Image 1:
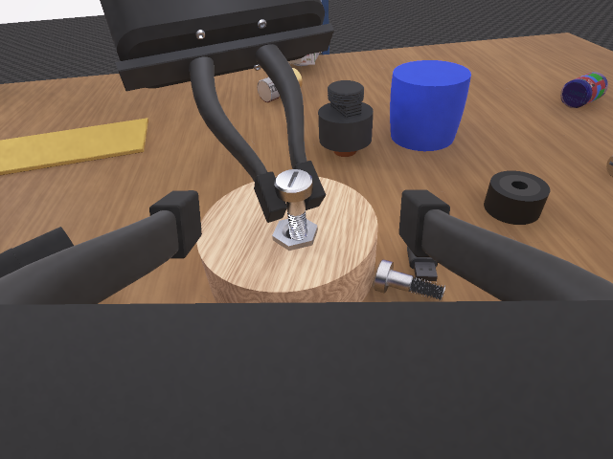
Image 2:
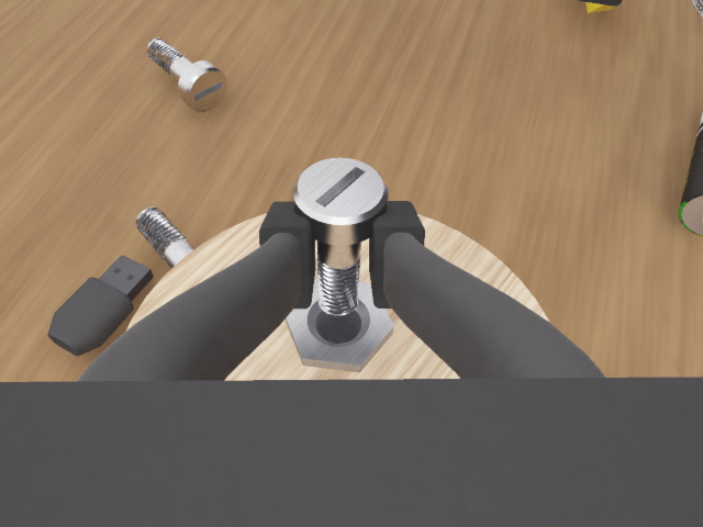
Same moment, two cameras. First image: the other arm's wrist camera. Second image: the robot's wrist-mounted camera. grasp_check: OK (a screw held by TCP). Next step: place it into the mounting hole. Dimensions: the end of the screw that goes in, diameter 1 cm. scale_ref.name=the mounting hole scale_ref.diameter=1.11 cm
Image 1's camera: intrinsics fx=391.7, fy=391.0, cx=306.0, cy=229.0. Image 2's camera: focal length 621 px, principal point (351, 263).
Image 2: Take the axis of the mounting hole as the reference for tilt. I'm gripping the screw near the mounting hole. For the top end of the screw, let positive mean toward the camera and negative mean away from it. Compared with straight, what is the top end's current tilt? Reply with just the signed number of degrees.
-3

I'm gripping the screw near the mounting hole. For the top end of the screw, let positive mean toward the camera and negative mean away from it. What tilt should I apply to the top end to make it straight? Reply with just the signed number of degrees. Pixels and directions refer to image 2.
3

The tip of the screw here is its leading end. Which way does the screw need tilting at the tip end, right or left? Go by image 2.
Right

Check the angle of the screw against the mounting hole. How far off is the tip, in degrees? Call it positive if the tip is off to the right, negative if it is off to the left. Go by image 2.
-2°

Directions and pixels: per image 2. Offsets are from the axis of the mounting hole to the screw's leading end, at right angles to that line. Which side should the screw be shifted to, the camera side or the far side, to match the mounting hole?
The camera side, 5.0 mm.

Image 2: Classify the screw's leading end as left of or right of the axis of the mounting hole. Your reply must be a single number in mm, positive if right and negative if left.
-0.1
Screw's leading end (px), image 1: (298, 234)
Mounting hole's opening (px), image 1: (295, 230)
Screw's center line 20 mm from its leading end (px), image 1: (296, 207)
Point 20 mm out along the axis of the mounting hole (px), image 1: (292, 201)
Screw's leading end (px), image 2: (337, 300)
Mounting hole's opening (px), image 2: (338, 319)
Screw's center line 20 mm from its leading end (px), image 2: (339, 246)
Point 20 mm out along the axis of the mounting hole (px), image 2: (337, 269)
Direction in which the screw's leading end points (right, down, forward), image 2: [-0.03, 0.64, 0.77]
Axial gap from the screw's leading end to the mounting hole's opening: 0.4 mm
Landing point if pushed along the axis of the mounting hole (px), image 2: (337, 301)
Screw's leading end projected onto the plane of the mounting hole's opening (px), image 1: (298, 235)

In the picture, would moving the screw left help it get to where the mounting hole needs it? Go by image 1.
Yes

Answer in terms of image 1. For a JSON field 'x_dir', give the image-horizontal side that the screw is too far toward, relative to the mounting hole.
right
